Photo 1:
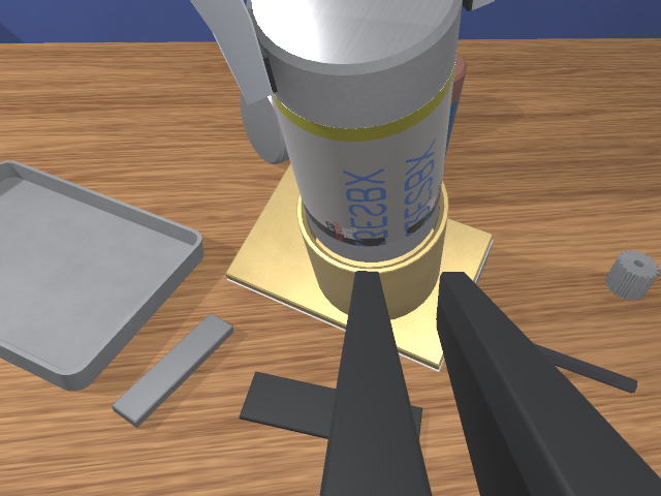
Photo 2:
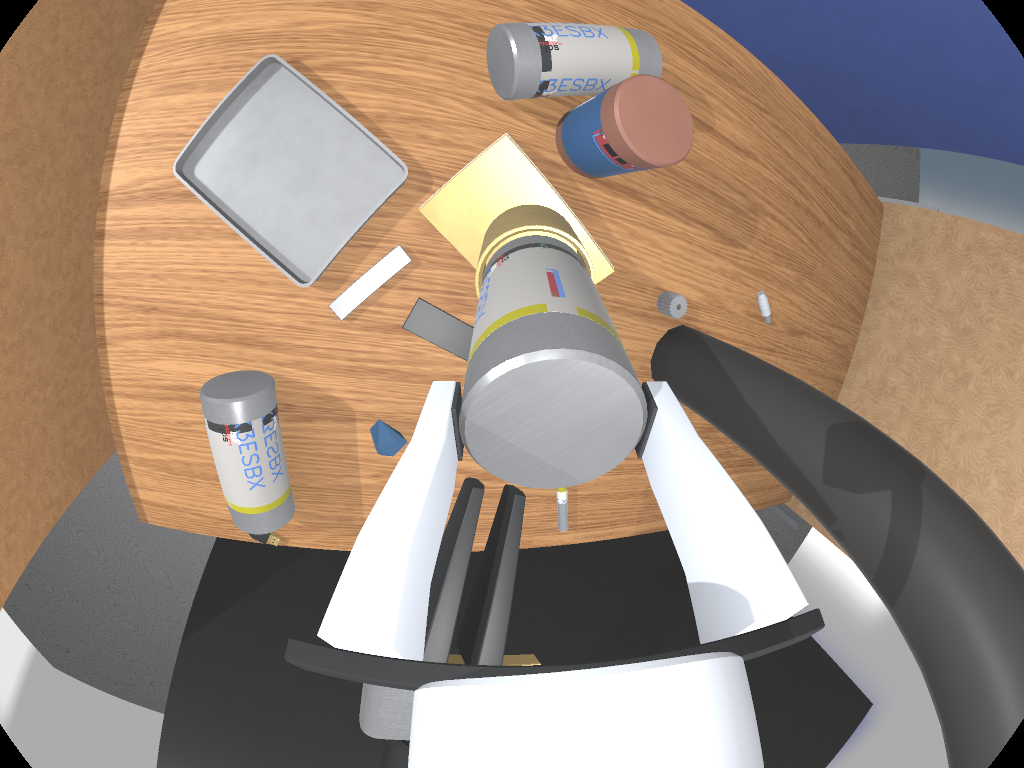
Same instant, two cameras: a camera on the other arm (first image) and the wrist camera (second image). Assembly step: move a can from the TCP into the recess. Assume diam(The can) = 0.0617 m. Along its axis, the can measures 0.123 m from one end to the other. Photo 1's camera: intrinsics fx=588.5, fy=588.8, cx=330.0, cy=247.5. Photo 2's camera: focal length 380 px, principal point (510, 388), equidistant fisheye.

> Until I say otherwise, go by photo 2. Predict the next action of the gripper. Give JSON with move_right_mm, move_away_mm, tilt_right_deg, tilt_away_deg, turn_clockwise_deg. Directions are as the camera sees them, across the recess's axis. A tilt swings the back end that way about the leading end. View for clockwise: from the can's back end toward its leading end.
{"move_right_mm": 0.1, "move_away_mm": -0.4, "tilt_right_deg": 0, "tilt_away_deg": 0, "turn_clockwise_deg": 0}
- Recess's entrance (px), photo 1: (371, 203)
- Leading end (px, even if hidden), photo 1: (372, 204)
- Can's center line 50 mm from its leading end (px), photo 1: (366, 140)
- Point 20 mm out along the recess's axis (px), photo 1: (369, 180)
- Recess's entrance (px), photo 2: (535, 283)
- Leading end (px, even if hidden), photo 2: (535, 284)
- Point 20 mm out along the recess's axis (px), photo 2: (537, 297)
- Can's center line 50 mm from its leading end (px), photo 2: (541, 324)
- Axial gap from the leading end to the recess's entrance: 0.2 mm
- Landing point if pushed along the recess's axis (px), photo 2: (535, 284)
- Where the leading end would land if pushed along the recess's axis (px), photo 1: (372, 204)
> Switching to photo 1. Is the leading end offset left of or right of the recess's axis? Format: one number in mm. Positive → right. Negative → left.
0.2
